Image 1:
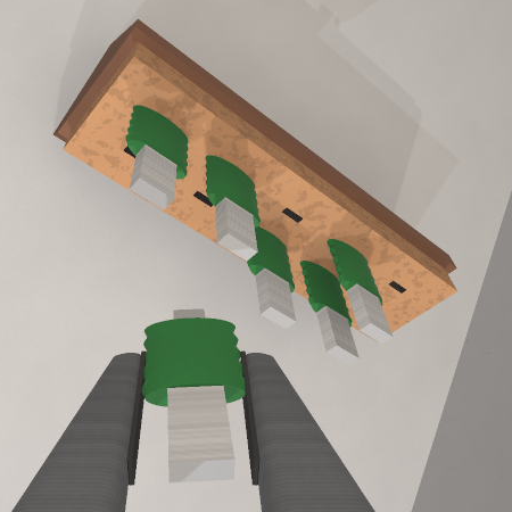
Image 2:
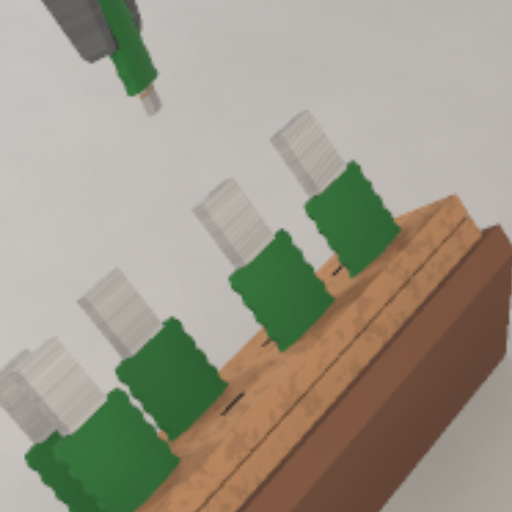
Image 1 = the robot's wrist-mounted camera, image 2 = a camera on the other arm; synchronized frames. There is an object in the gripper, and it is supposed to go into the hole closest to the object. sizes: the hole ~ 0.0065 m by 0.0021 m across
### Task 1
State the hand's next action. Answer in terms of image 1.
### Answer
Swing the object's tail end 4° left and 14° to the far side, pivoting on its tip. Roll it 38° clockwise, as seen from its tail end. Shift the object 3.5 mm right and 6.2 mm to the far side. Then push it straight in.
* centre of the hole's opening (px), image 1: (204, 198)
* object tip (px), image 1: (188, 312)
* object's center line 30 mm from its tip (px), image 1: (199, 445)
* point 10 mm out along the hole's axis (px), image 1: (204, 222)
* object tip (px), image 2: (155, 111)
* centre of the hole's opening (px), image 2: (273, 335)
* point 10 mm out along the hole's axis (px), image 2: (242, 293)
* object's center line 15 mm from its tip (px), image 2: (117, 27)
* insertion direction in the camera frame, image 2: [0.57, 0.73, 0.38]
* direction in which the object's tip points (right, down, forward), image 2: [0.36, 0.78, 0.51]
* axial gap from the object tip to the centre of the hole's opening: 44.7 mm
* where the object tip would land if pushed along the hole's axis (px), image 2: (301, 312)
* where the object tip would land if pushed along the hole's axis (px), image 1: (191, 180)
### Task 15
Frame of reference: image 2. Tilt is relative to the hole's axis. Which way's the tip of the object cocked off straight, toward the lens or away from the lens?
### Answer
Away
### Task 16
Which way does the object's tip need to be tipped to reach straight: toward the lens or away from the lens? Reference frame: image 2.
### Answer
Toward the lens, by 8°.
